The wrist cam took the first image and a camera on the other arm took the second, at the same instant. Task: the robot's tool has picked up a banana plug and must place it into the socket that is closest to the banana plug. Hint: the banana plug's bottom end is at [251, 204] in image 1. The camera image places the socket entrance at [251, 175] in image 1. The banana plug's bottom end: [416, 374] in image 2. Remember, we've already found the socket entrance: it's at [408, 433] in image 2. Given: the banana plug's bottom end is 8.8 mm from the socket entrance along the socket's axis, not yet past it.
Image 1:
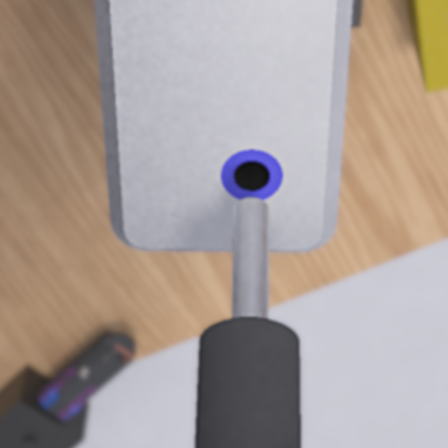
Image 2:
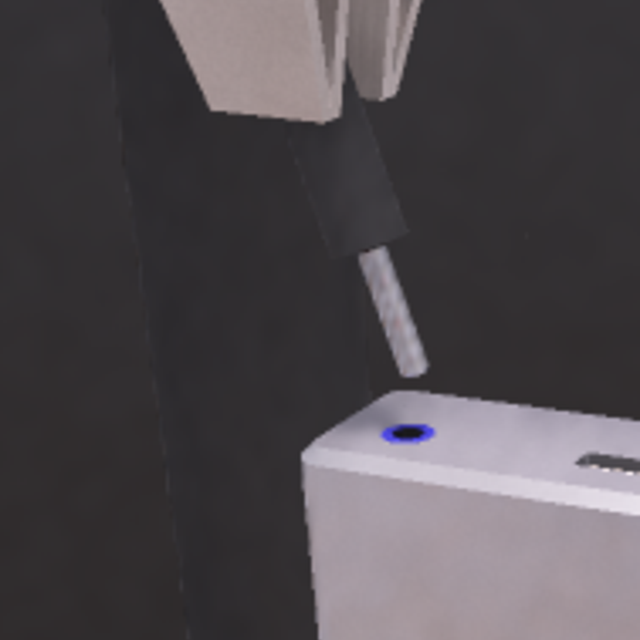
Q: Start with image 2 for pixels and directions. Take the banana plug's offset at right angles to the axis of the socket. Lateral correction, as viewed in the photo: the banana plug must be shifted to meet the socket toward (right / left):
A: Left
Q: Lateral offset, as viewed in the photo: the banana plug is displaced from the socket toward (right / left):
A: Right
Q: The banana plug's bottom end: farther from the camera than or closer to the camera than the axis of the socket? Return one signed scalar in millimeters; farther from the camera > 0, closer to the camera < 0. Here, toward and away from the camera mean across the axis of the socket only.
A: -0.9
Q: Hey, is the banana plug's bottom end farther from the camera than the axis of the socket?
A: No
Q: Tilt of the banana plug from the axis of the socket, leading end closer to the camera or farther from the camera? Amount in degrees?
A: Closer, 10.3°
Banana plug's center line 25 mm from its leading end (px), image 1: [248, 403]
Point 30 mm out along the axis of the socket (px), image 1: [253, 341]
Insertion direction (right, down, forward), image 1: [0.00, -0.61, 0.79]
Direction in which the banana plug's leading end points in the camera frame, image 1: [0.01, -0.83, 0.55]
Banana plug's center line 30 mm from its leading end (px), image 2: [337, 156]
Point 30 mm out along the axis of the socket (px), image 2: [392, 216]
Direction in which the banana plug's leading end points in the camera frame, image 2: [0.31, 0.90, 0.31]
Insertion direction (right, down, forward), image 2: [0.02, 0.89, 0.46]
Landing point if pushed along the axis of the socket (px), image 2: [420, 435]
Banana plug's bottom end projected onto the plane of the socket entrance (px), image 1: [251, 162]
